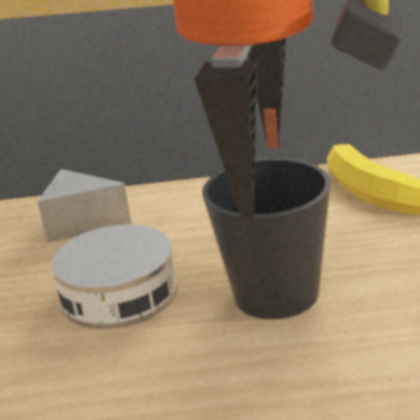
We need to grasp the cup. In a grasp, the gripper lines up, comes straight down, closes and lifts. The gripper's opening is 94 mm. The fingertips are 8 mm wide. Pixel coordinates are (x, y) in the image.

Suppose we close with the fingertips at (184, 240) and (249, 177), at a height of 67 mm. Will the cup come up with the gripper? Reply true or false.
false
